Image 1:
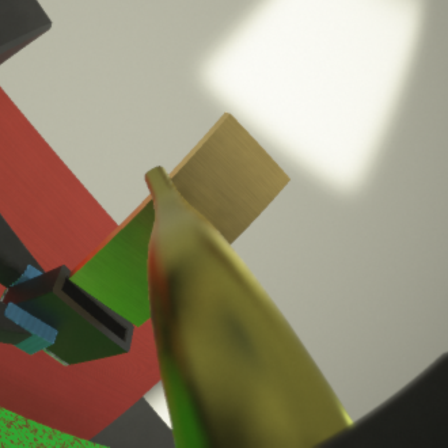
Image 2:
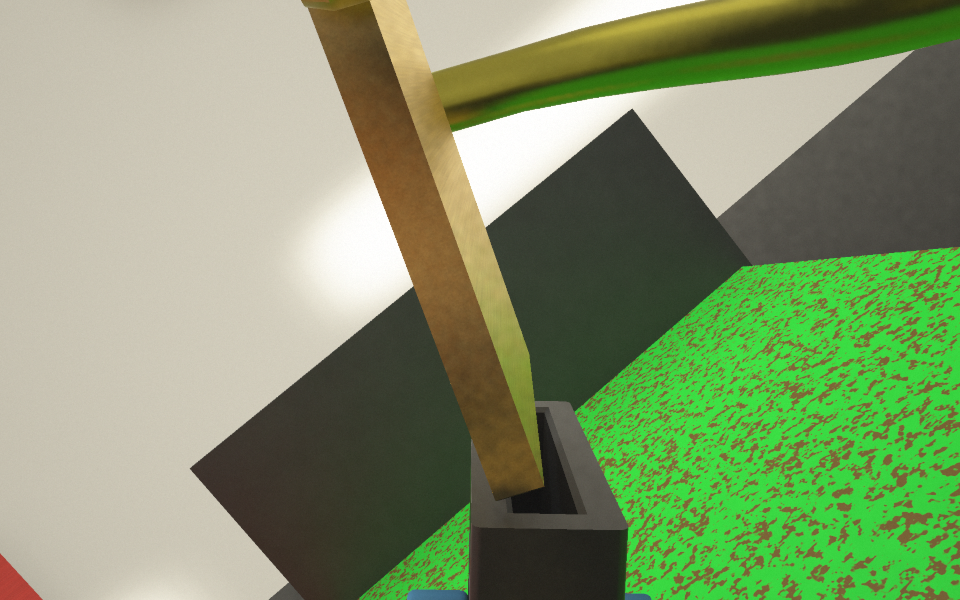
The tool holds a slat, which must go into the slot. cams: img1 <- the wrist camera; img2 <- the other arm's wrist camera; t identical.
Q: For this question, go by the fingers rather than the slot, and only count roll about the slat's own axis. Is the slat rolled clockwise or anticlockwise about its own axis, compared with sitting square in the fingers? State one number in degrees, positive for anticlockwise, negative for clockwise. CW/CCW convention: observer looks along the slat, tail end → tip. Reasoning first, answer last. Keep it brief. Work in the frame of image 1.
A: Across its tip, its midline runs from (69, 275) to (137, 323)
Square in the fingers, that would run from (69, 278) to (136, 320)
So it's rolled about 6° clockwise
Answer: -6

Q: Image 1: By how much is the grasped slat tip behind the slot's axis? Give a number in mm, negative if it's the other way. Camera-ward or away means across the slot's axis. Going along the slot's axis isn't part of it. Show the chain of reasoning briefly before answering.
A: Image 1: tip at (104, 301), slot at (97, 311)
Image 2: tip at (515, 415), slot at (532, 449)
Let g be the gap along the axis, d the offset away from image 1's camera, and s the offset downward in image 1
s ≈ -2.6 mm
In image 1 it looks 3.7 mm out along the axis: 0.79 g + 0.62 d + 0.01 s = 3.7
In image 2 it looks -1.9 mm across the axis (right is positive): -0.79 d + 0.61 s = -1.9
Solving: g = 4.4 mm, d = 0.4 mm
Answer: 0.4

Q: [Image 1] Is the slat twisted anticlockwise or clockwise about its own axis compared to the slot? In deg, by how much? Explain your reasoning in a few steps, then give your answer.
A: Across its tip, its midline runs from (69, 275) to (137, 323)
Matched to the slot, that would run from (69, 277) to (137, 322)
So it's rolled about 3° clockwise
Answer: Clockwise, 3°

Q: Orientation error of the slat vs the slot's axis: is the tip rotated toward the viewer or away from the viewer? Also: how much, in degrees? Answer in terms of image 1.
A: Toward, 10°

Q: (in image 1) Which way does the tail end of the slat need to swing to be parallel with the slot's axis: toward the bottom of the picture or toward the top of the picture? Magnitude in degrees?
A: Down, 20°

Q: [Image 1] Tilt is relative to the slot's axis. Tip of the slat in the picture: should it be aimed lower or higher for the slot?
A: higher

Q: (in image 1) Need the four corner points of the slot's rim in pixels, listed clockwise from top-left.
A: (67, 277), (127, 328), (124, 340), (62, 289)

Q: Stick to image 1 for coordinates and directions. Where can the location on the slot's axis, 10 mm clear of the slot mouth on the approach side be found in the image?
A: (118, 304)

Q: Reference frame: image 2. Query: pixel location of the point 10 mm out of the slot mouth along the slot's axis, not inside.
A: (534, 363)

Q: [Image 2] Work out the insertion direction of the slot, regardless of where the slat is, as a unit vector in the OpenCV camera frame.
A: [-0.02, 0.99, 0.13]

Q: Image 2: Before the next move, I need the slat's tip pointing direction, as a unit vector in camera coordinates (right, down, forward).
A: [0.33, 0.91, 0.26]

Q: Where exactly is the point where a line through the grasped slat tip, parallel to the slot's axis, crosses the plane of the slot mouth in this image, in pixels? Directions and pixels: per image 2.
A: (514, 453)

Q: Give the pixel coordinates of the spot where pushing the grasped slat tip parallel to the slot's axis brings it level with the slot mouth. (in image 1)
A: (95, 304)

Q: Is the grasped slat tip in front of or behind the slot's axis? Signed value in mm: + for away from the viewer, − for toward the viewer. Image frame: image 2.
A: -1.8
